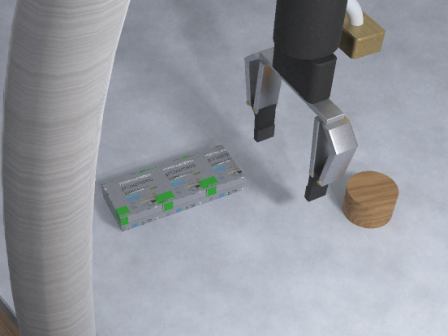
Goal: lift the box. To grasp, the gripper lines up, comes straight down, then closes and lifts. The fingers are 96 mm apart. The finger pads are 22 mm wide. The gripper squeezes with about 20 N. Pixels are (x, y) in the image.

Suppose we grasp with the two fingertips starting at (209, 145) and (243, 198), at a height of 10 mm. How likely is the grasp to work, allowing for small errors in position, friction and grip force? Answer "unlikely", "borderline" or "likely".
likely
